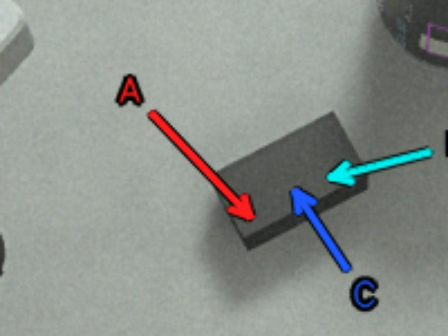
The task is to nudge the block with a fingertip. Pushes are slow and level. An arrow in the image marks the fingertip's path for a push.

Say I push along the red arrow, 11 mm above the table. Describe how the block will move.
It slides, and turns counterclockwise by about 40° (seen from above).
